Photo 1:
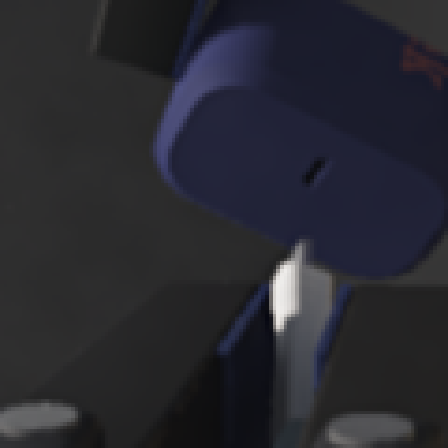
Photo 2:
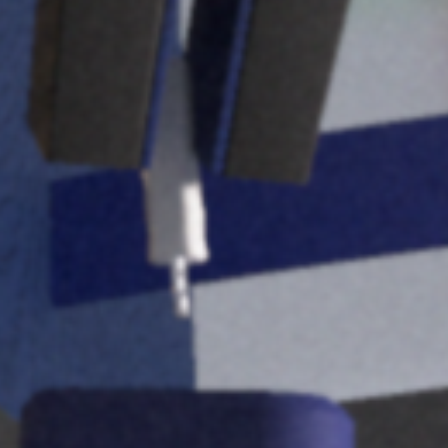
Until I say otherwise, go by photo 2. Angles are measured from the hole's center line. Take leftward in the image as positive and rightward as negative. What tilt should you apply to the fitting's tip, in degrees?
8°
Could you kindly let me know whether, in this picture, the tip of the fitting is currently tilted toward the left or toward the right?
The tip is tilted toward the right.
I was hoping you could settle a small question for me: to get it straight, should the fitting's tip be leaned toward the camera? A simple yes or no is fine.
Yes
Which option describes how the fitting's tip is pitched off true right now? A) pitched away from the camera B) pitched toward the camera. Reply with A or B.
A
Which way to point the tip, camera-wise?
Toward the camera.
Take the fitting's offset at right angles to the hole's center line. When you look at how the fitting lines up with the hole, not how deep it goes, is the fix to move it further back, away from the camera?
No
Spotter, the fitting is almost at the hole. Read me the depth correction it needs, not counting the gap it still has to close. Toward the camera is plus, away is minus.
+3.9 mm
